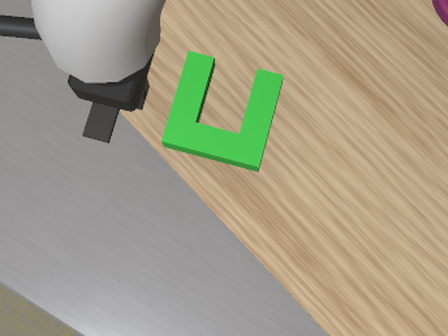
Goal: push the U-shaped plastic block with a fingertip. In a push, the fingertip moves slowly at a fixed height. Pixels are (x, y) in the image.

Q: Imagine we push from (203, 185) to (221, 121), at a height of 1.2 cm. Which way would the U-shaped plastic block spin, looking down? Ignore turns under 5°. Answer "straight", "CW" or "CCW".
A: straight
